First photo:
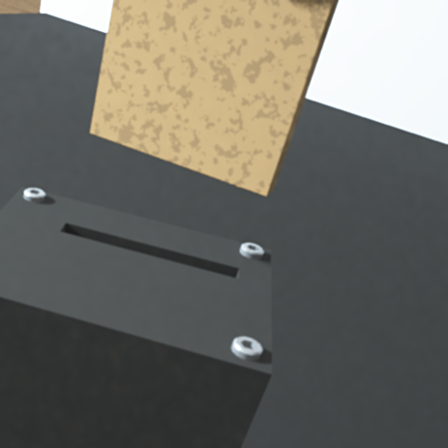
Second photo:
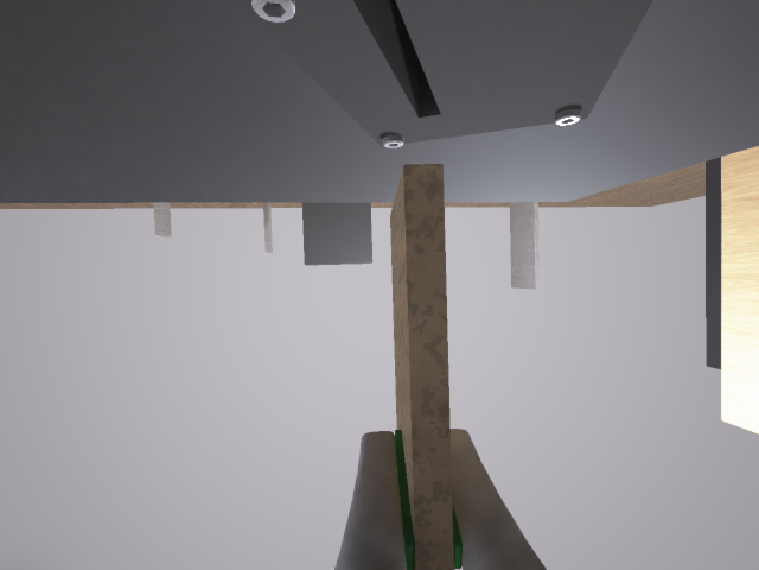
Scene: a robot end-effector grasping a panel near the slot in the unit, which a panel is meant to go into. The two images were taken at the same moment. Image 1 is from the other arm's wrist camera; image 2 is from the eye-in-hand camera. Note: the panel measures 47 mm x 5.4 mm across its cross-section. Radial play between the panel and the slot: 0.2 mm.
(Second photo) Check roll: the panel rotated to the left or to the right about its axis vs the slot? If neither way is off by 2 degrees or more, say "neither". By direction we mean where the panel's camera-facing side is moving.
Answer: Right

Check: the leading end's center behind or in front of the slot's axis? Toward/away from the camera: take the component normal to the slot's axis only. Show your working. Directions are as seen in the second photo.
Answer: The second photo: leading end at (408, 197), slot at (407, 70)
The first photo: leading end at (177, 160), slot at (149, 249)
Let g be the gap along the axis, d the offset away from the second photo's camera, and s the offset to the right in the second photo
s ≈ -0.6 mm
In the second photo it looks 21.7 mm out along the axis: 0.89 g + 0.46 d = 21.7
In the first photo it looks 1.3 mm across the axis (right is positive): -0.96 d - 0.27 s = 1.3
Solving: g = 25.0 mm, d = -1.2 mm
=> In front

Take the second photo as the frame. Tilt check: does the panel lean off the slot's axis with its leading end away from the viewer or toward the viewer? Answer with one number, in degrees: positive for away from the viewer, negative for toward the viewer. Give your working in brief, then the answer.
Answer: If it were straight, the panel would be seen about 79° from end-on
It's seen about 79° from end-on
Its tail end leans 79 - 79 = 0°
=> 0

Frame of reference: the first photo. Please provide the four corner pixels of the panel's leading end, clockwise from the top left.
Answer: (89, 133), (100, 129), (273, 190), (265, 196)

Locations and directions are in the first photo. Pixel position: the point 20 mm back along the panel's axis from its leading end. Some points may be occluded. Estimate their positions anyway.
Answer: (198, 76)

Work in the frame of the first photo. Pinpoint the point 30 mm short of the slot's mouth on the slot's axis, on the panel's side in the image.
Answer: (176, 140)

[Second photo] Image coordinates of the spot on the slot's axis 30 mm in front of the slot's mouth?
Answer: (412, 223)

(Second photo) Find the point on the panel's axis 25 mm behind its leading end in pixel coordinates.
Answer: (412, 323)

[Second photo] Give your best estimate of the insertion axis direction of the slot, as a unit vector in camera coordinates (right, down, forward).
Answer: [-0.03, -1.00, -0.03]

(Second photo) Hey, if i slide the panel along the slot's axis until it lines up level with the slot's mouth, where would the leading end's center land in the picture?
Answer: (404, 67)

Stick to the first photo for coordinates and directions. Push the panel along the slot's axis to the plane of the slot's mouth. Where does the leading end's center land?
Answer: (153, 250)
